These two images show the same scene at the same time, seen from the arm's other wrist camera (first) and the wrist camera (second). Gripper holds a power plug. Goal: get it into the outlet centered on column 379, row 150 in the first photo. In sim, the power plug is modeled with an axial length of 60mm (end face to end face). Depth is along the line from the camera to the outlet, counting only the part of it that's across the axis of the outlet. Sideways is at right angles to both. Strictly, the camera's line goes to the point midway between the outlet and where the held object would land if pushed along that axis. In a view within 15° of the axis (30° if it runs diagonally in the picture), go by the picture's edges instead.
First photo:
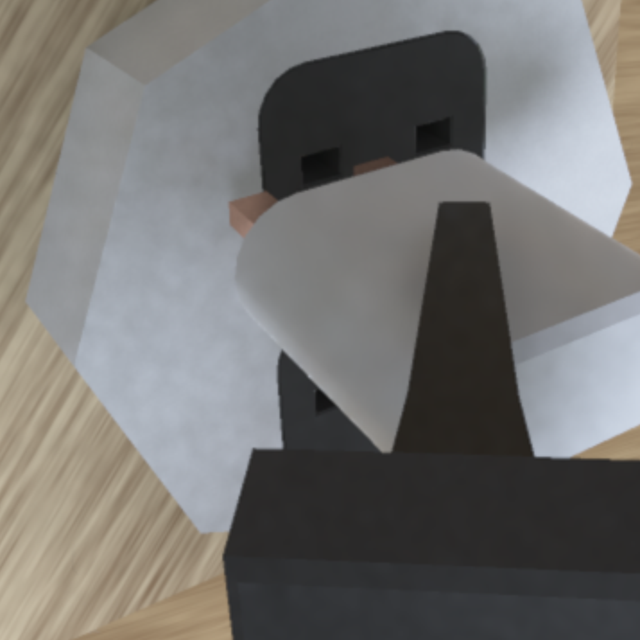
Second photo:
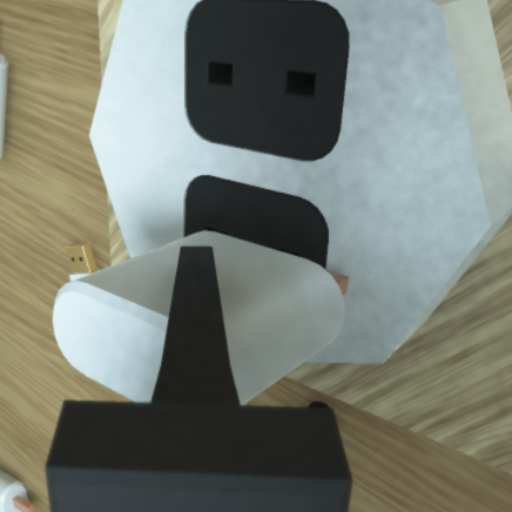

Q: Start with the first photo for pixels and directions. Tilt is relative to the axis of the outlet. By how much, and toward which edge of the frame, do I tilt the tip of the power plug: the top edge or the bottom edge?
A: 4° toward the bottom edge

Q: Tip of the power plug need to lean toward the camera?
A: No

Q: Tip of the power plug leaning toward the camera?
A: Yes

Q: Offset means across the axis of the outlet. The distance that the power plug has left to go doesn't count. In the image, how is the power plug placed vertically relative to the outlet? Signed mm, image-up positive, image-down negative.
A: -10.8 mm

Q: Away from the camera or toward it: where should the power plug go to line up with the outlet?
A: Away from it

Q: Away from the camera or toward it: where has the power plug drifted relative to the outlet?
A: Toward it

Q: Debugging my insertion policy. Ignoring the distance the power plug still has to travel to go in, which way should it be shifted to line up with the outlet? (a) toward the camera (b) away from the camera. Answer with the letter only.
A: b
